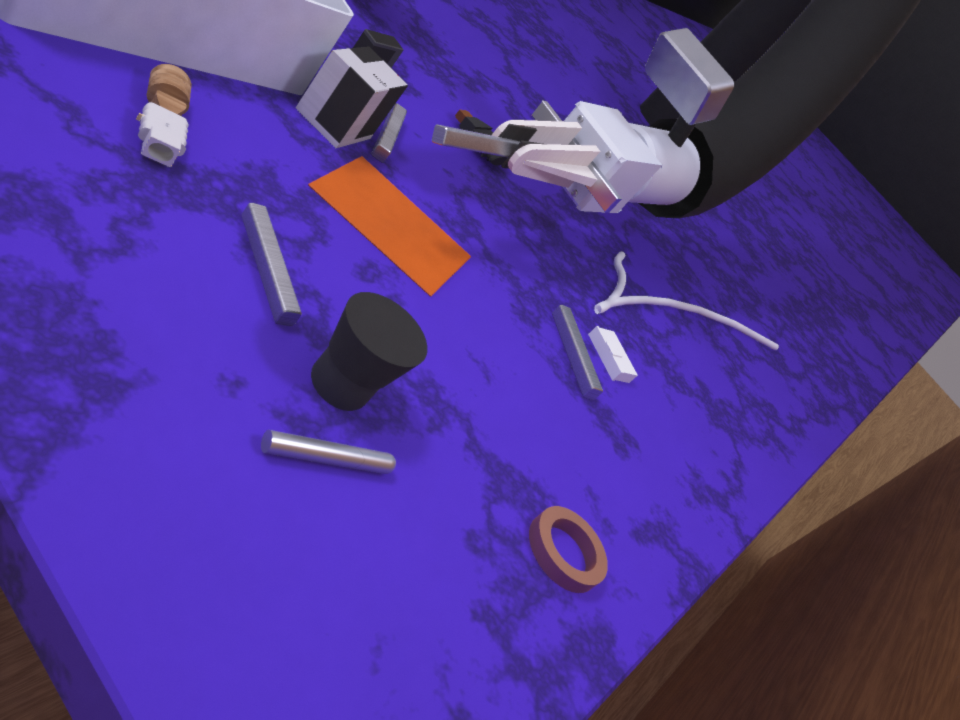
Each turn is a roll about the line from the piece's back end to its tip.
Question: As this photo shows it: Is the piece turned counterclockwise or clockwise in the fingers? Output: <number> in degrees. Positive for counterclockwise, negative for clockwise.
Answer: +31.1
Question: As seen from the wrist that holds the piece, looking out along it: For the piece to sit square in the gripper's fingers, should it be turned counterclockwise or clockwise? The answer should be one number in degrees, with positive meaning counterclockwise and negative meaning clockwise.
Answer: +31.1
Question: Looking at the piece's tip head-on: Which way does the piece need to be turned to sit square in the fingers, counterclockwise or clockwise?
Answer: clockwise
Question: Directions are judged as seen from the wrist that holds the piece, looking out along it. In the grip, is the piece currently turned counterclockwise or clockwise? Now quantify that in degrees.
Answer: 31.1° clockwise
